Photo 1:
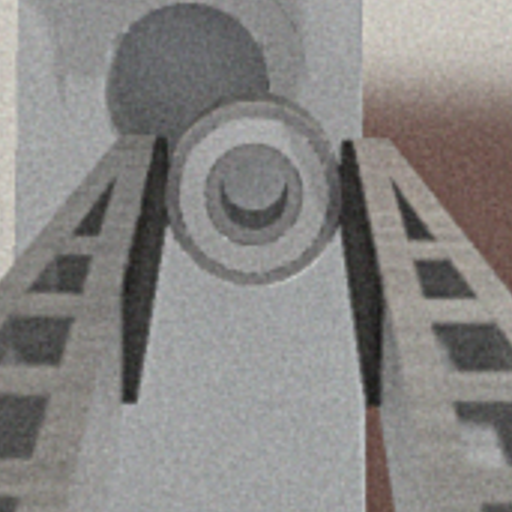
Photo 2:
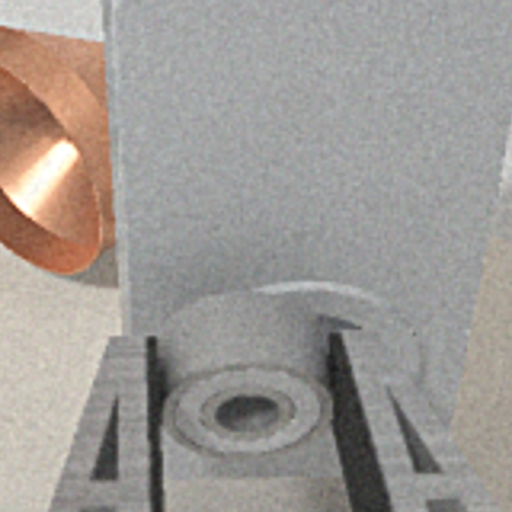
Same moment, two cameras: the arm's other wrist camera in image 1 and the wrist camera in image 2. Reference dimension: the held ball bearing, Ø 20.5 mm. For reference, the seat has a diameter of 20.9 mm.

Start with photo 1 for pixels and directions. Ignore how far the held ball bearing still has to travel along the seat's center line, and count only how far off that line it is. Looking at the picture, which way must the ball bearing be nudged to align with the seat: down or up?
Up
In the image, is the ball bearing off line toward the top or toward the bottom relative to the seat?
Toward the bottom
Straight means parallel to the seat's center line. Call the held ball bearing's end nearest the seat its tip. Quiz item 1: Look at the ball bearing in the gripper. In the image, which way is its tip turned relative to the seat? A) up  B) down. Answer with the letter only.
B
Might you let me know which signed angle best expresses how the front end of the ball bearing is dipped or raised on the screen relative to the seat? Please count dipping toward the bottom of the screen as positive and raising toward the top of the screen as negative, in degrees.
+3.9°
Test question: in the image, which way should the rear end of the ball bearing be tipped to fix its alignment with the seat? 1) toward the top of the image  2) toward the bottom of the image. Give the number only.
2
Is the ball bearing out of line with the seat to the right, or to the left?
right
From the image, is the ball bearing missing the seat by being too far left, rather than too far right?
No
